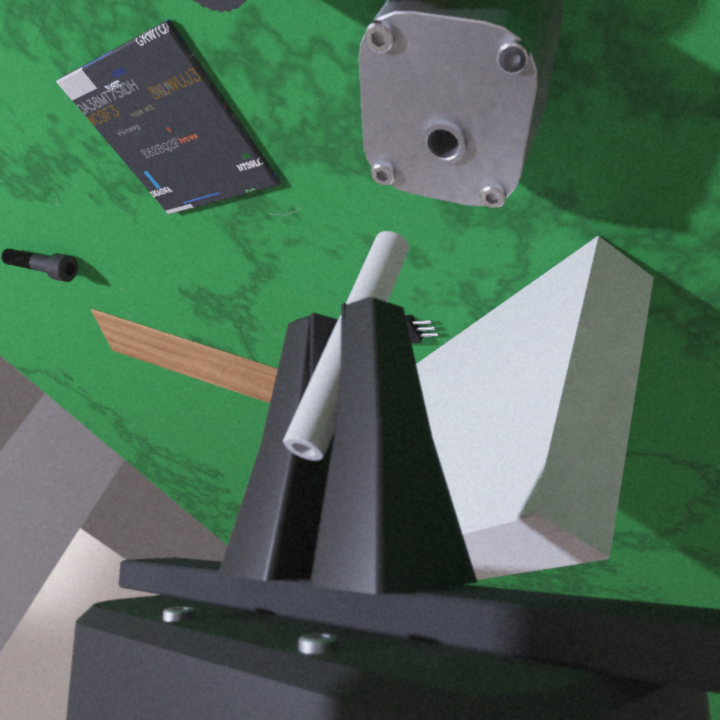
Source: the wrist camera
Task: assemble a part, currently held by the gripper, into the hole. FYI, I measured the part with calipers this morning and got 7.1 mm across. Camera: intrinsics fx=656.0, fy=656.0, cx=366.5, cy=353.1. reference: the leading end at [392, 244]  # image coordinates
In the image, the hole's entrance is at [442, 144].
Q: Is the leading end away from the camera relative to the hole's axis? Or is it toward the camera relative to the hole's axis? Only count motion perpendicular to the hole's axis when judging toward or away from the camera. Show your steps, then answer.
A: Leading end at [392, 244], hole at [442, 144]
Gap along the axis ≈ 33.3 mm
Pushed straight in, it lands at [439, 146]
Its miss has a component of 2.5 px away from the camera
Scale that way ≈ 3.61 px/mm
Offset = 2.5 / 3.61 = 0.7 mm
So: Away
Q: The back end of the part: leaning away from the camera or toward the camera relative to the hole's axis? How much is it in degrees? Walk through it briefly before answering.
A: If it were straight, the part would be seen about 48° from end-on
It's seen about 49° from end-on
Its back end leans 49 - 48 = 1° away from the camera, so its leading end points toward the camera
So: Away, 1°
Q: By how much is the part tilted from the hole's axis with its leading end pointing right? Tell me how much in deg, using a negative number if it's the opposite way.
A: -2
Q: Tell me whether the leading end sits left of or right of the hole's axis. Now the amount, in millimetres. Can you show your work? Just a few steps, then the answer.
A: Leading end at [392, 244], hole at [442, 144]
Gap along the axis ≈ 33.3 mm
Pushed straight in, it lands at [439, 146]
Its miss has a component of 2.0 px left
Scale that way ≈ 4.38 px/mm
Offset = 2.0 / 4.38 = 0.5 mm
So: Left, 0.5 mm
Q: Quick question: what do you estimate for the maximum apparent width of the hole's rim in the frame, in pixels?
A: 33 px
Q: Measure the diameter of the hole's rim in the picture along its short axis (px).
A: 27 px
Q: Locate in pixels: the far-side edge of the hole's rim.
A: [436, 156]
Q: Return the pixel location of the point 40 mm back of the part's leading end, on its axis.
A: [320, 410]
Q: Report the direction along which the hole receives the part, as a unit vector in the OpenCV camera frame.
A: [0.35, -0.76, 0.54]
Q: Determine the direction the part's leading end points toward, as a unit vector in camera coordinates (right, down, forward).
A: [0.33, -0.79, 0.52]
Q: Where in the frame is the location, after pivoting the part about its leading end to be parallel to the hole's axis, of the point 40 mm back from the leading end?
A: [314, 404]
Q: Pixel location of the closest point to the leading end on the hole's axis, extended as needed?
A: [395, 243]
